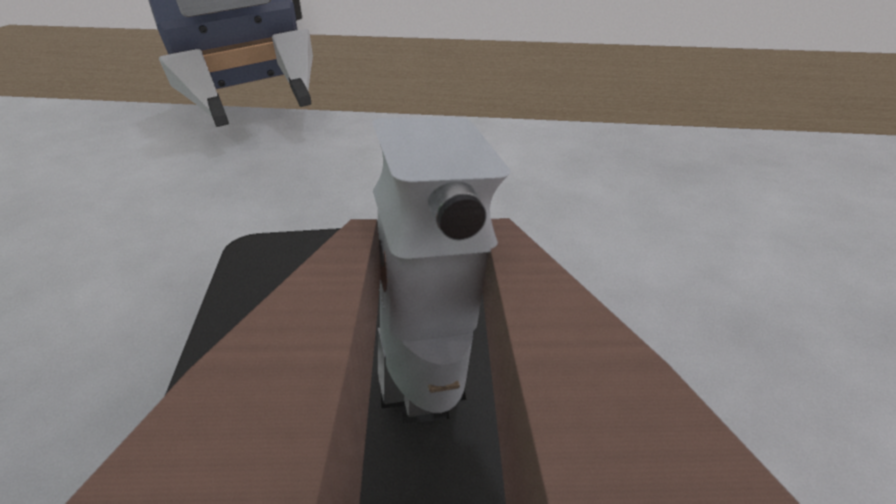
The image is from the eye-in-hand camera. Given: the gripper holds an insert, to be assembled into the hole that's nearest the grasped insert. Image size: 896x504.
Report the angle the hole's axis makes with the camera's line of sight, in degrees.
39°
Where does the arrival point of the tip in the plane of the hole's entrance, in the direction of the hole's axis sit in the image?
[418, 390]
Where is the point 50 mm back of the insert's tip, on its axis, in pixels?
[430, 225]
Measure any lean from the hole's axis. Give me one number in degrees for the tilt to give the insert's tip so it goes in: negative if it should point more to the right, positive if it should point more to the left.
-4°
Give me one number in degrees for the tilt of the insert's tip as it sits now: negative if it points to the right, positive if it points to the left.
+4°
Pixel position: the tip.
[418, 384]
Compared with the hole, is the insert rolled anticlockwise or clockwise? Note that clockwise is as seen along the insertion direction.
anticlockwise
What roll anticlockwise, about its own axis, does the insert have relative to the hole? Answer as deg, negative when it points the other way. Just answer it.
7
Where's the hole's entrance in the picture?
[422, 386]
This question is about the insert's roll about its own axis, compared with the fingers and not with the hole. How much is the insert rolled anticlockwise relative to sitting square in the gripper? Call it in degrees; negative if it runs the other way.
13
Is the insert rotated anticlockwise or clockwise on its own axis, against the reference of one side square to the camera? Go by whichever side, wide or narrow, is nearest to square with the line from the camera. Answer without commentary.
anticlockwise
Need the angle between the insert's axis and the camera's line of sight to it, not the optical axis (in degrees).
40°
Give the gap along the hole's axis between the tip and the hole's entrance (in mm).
3 mm
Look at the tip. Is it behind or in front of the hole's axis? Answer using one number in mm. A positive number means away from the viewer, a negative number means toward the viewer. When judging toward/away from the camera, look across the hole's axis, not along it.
-2
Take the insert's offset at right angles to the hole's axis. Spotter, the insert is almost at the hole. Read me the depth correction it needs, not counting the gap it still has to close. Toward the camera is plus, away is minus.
-2 mm
